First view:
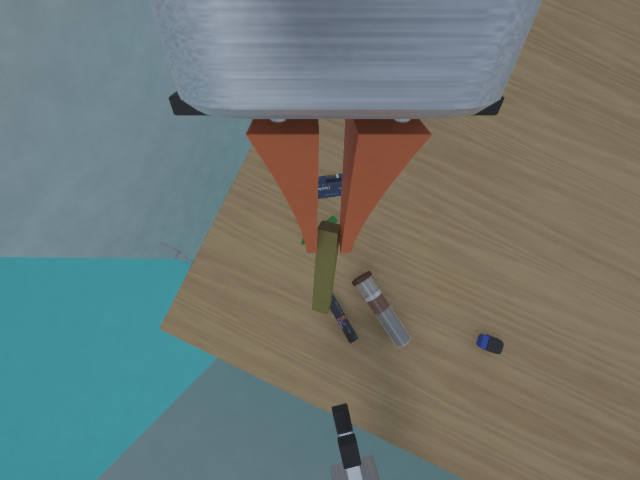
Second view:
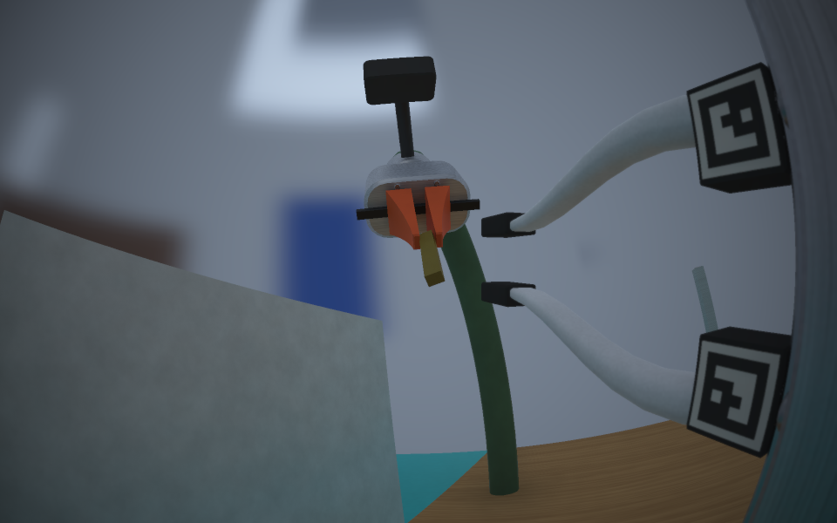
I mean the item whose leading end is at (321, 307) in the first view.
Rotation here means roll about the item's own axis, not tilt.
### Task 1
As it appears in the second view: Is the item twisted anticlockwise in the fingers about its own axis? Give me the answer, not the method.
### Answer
Yes

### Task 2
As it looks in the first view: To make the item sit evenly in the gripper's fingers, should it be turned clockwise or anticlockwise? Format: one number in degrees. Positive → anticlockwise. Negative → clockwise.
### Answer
+18

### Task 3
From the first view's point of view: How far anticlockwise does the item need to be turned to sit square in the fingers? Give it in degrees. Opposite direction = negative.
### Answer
+18

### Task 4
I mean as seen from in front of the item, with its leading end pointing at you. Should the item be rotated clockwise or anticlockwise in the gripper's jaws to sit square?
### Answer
Clockwise
